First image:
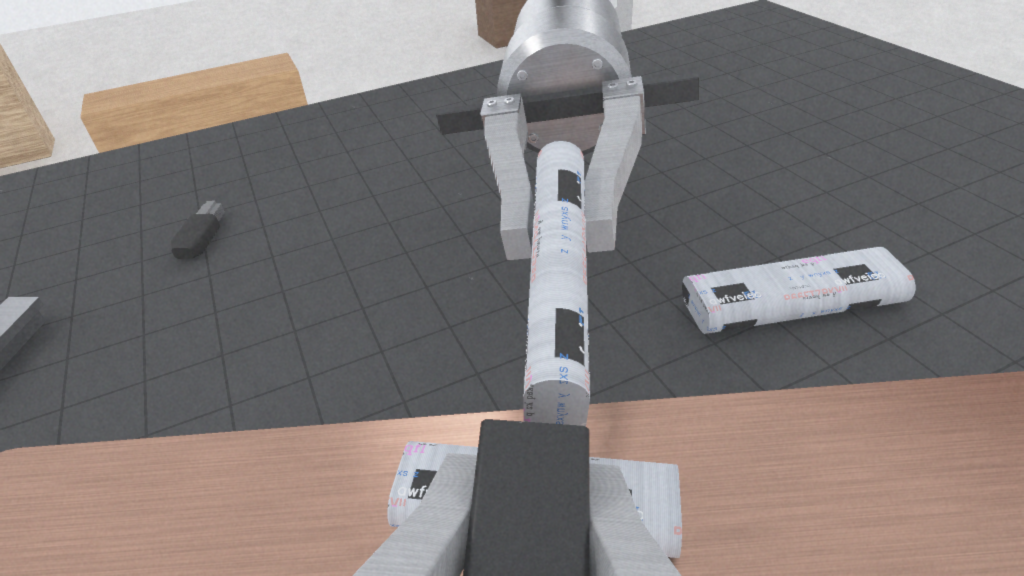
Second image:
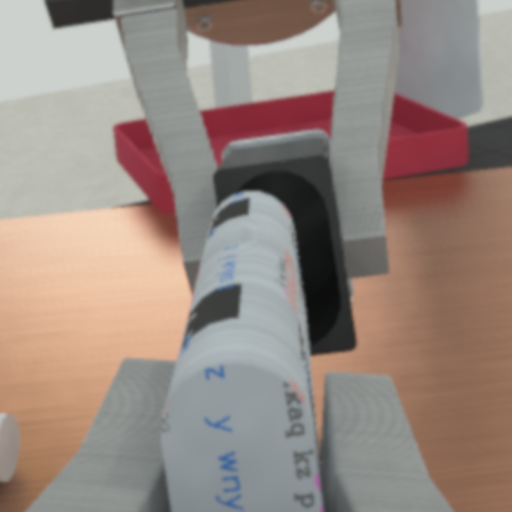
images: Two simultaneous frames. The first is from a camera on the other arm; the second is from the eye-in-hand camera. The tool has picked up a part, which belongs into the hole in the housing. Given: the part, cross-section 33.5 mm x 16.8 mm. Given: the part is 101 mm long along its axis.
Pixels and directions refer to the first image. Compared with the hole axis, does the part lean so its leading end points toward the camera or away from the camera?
Toward
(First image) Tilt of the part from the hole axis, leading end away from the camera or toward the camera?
Toward
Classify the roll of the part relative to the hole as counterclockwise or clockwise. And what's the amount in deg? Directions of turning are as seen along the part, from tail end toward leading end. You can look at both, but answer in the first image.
Clockwise, 1°
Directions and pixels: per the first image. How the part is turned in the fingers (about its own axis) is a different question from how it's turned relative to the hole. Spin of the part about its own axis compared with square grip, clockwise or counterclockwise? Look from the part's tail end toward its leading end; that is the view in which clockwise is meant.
Counterclockwise
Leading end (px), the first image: (555, 416)
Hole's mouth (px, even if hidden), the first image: (532, 459)
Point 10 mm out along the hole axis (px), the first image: (534, 423)
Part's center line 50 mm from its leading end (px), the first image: (557, 278)
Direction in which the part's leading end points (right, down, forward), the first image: [-0.06, 0.73, -0.68]
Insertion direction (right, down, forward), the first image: [-0.08, 0.78, -0.62]
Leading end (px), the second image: (257, 273)
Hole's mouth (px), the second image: (284, 260)
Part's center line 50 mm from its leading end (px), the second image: (253, 357)
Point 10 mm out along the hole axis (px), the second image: (283, 269)
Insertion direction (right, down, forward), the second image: [0.11, -0.01, 0.99]
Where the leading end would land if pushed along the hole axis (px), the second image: (259, 262)
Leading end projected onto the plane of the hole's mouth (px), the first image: (553, 460)
